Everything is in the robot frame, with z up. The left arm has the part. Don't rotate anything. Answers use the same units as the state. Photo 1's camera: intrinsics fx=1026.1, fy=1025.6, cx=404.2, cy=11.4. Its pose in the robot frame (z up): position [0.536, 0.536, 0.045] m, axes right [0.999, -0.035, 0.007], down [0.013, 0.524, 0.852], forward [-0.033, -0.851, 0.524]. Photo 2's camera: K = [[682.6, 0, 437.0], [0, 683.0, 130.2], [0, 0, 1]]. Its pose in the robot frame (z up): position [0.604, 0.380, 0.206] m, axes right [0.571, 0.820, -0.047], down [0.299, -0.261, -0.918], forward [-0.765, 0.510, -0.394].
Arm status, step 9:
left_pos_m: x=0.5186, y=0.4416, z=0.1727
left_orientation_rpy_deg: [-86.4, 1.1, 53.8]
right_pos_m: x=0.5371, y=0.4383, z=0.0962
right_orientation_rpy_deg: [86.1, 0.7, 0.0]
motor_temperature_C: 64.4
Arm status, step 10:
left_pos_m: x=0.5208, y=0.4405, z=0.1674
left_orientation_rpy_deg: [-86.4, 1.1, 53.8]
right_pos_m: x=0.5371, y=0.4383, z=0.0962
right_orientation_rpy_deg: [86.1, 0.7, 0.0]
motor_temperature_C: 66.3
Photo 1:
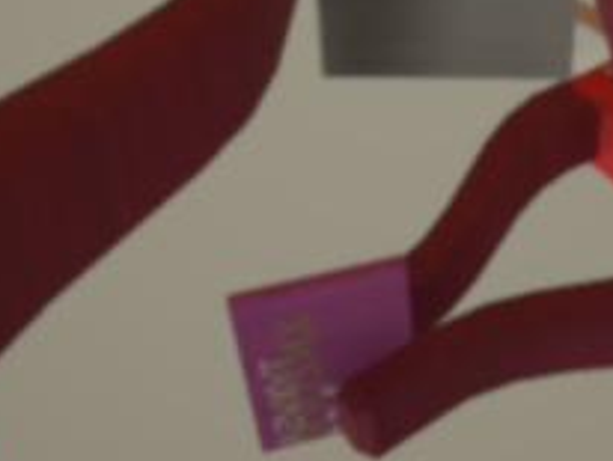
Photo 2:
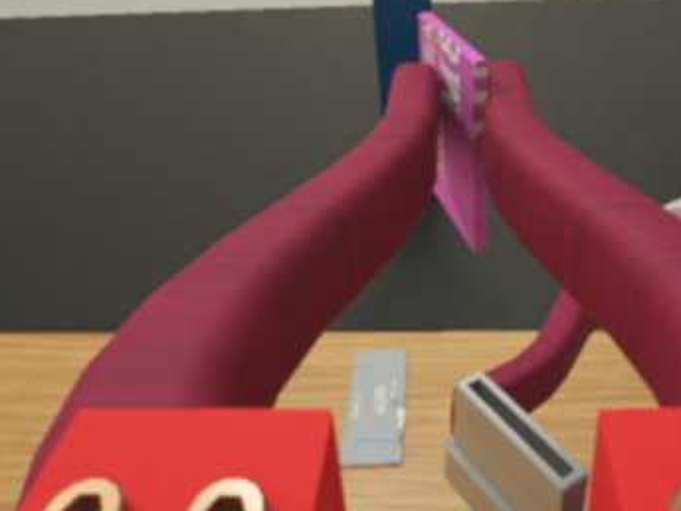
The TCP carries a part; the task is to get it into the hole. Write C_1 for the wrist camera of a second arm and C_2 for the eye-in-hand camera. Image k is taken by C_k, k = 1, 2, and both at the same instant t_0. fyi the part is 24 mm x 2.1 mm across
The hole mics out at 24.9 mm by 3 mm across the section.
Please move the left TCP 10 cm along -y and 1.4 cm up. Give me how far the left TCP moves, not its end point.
x=0.0000, y=-0.1000, z=0.0140
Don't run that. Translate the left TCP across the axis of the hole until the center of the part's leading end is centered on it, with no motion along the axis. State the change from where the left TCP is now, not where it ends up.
x=0.0171, y=0.0023, z=-0.0004
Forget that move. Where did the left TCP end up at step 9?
x=0.5186, y=0.4416, z=0.1727
